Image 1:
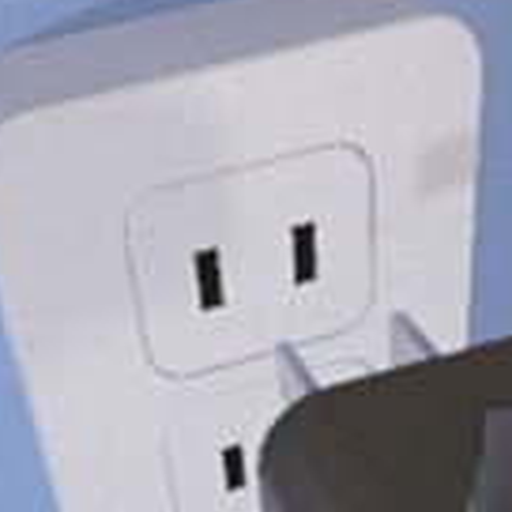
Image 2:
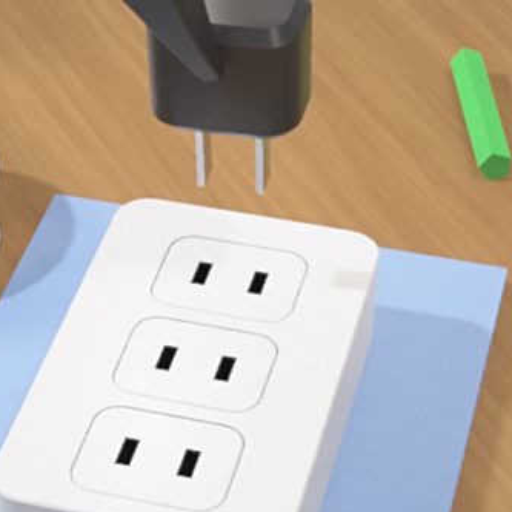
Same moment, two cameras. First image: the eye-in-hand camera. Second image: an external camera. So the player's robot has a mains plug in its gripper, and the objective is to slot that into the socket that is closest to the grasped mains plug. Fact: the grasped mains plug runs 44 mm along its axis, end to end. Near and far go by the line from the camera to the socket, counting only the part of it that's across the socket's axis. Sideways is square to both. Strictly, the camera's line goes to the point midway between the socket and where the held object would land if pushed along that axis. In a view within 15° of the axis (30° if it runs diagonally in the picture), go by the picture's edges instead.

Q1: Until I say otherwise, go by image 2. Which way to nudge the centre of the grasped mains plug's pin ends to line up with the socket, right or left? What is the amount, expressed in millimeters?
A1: 0 mm
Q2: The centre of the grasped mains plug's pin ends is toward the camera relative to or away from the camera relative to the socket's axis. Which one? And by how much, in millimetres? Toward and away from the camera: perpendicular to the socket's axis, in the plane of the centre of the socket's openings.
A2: Away, 1 mm
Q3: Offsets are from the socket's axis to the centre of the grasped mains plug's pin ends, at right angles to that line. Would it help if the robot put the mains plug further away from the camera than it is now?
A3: No
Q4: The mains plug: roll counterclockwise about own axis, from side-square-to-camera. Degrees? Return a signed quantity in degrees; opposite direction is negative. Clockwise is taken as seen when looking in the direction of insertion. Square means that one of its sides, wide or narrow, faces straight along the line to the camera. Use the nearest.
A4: -15.1
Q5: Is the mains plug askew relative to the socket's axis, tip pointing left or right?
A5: Right
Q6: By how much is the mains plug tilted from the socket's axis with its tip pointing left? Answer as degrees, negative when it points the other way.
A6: -2.7
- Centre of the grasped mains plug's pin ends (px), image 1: (338, 350)
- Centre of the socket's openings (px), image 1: (257, 267)
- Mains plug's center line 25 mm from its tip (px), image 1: (440, 489)
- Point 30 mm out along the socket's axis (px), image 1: (357, 384)
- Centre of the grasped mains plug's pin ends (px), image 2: (234, 181)
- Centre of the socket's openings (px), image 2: (229, 278)
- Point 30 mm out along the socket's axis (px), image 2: (232, 165)
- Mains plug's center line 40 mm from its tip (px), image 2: (228, 17)
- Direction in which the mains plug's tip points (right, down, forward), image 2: [0.06, 0.71, 0.70]
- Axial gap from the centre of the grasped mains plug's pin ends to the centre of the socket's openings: 25 mm
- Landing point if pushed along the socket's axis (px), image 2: (231, 274)
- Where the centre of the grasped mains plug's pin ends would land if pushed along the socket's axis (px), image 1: (257, 256)
